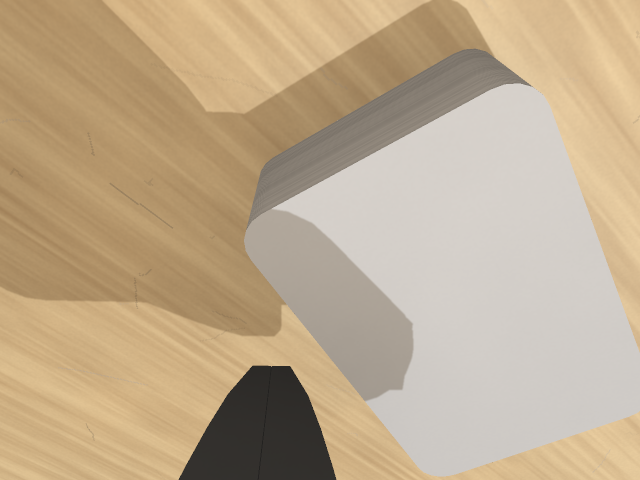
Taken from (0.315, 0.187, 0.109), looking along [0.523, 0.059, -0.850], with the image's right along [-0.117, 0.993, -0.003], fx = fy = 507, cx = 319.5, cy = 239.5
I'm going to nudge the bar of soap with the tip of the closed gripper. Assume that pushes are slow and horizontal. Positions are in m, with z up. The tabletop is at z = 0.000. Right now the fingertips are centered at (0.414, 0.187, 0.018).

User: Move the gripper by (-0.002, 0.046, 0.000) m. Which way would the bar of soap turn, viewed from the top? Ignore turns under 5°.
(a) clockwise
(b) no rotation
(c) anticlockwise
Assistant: c
